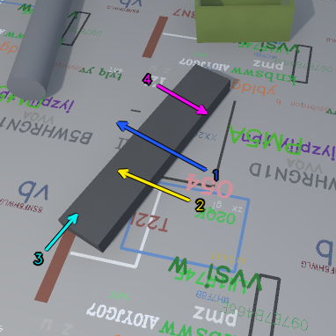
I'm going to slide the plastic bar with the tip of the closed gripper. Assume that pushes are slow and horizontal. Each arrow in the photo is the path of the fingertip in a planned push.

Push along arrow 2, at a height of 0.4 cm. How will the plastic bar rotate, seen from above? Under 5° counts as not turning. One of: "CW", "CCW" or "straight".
CW
